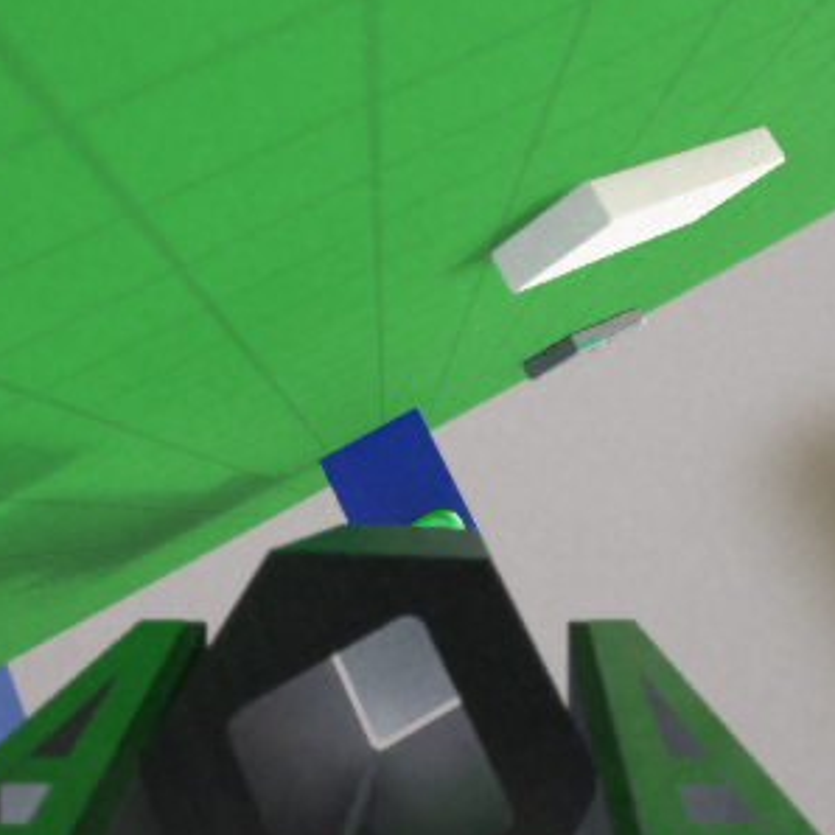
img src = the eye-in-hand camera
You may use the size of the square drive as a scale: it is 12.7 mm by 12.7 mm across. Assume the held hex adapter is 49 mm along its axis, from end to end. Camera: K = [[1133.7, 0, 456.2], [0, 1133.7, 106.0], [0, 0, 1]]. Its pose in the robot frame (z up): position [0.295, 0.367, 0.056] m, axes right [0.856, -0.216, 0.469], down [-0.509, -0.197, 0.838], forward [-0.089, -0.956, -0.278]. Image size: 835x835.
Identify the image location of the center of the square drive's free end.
(404, 653)

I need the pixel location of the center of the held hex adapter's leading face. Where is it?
(404, 653)

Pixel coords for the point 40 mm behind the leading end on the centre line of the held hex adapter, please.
(378, 740)

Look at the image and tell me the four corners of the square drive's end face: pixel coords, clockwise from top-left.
(326, 627), (429, 568), (483, 680), (378, 743)

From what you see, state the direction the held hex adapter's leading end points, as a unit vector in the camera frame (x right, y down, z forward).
[0.00, 0.32, 0.95]

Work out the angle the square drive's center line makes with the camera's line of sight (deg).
8°

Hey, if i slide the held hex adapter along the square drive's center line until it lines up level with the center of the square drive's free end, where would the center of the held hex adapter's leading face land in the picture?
(408, 640)

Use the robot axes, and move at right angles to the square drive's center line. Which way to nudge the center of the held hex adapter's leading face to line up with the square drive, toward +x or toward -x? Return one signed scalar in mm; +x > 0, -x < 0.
-1.0

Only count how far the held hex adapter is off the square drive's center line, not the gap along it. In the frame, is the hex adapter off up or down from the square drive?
up

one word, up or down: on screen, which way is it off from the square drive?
up

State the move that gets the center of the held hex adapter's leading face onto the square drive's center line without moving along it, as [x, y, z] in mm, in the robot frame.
[-1.0, 0.3, 1.0]

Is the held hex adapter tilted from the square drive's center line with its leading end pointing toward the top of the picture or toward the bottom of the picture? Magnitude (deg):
0°

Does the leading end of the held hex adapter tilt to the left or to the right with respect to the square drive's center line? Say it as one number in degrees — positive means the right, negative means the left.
0

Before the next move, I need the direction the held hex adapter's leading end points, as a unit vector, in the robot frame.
[-0.24, -0.97, 0.00]

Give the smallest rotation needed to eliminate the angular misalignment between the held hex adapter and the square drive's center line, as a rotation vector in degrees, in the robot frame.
[0, 0, 0]

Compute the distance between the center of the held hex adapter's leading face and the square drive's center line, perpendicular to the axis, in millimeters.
1.4 mm
